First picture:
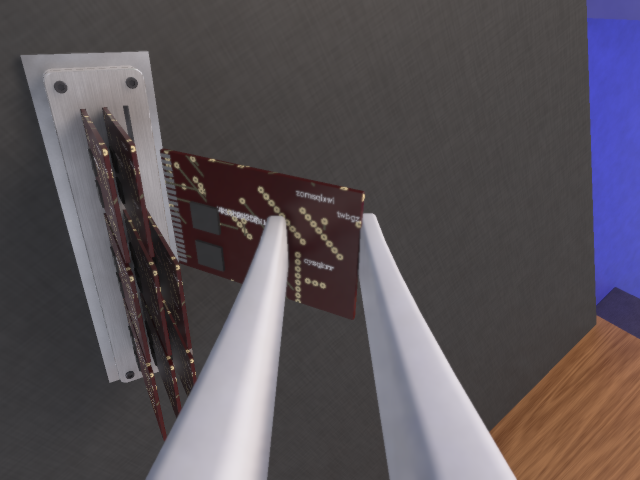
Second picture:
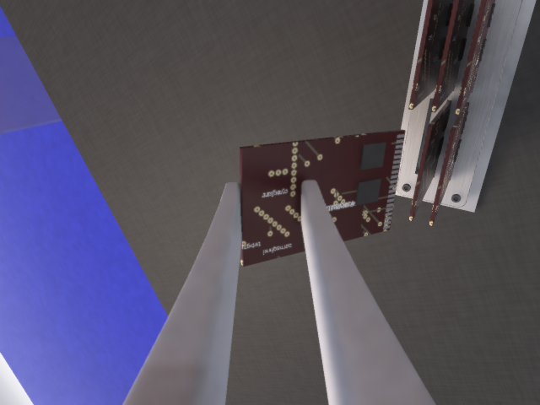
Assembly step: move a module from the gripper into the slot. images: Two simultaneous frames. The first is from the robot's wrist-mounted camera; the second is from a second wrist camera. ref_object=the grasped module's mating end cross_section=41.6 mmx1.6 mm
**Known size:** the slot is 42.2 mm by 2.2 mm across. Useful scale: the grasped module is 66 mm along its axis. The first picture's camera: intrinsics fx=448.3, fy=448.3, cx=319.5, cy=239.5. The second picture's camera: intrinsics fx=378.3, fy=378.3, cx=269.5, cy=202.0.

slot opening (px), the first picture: [134, 153]
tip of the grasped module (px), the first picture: [171, 209]
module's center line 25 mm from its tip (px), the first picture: [234, 226]
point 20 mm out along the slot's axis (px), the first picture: [143, 166]
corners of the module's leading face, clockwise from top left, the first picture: [159, 150], [162, 148], [181, 260], [178, 262]
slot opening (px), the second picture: [424, 138]
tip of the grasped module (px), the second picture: [396, 182]
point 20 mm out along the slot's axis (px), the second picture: [417, 147]
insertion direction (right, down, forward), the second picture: [0.50, -0.37, 0.79]
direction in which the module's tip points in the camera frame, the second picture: [0.89, -0.16, 0.42]
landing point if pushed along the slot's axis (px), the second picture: [426, 139]
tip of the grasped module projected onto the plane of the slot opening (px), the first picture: [130, 152]

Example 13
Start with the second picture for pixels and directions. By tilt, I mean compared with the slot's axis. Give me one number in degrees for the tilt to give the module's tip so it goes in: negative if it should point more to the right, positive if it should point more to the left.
+33.6°

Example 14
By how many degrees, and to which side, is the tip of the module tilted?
33.6° to the right

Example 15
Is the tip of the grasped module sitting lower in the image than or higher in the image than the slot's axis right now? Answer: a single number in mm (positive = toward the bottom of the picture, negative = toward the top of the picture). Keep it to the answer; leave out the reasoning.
+1

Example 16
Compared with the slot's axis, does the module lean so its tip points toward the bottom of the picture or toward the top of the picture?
down

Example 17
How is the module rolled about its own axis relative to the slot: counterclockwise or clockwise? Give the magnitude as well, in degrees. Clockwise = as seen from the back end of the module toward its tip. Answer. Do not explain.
2.4° counterclockwise

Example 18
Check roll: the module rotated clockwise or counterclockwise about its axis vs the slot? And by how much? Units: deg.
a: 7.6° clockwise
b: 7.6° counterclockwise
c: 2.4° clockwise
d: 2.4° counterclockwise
d

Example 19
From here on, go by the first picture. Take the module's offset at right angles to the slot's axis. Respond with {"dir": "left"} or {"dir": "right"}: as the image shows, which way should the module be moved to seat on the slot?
{"dir": "right"}

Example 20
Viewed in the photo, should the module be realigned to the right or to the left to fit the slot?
Right
